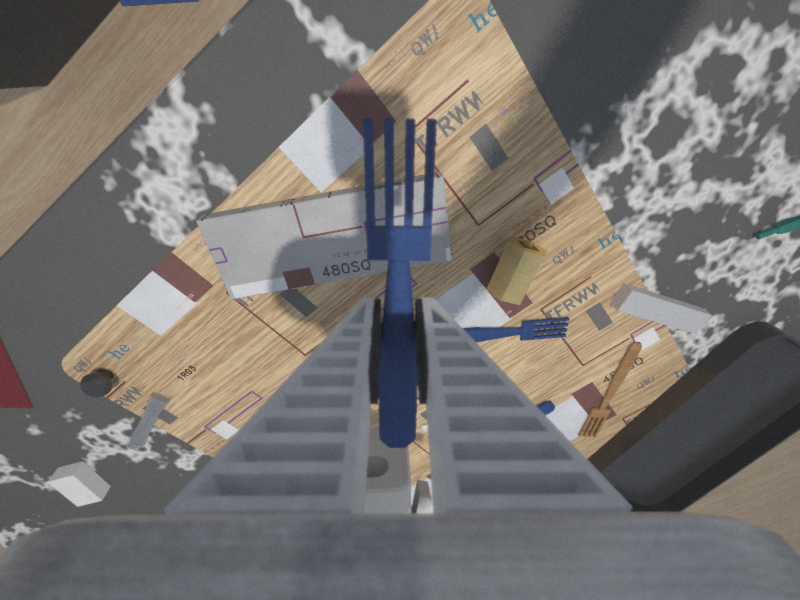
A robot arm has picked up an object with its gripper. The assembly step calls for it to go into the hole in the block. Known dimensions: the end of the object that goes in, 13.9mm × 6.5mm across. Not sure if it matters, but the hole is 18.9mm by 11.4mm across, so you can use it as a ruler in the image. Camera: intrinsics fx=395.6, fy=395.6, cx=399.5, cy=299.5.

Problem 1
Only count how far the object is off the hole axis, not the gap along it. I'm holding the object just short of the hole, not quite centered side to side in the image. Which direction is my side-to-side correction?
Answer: Leftward.

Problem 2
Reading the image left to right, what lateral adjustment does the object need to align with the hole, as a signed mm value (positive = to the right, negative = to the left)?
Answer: -12.9 mm

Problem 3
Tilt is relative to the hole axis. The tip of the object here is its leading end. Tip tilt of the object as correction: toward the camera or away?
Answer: As correction, the tip should be tilted 2° toward the camera.

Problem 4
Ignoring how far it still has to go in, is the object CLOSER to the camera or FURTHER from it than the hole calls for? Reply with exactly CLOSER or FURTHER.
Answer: CLOSER

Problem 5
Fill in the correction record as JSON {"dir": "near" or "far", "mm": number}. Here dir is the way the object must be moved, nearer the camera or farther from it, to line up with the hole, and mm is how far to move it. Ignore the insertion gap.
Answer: {"dir": "far", "mm": 10.1}

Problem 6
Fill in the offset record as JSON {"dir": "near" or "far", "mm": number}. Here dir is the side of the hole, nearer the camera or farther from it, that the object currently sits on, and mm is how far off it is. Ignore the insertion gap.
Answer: {"dir": "near", "mm": 10.1}
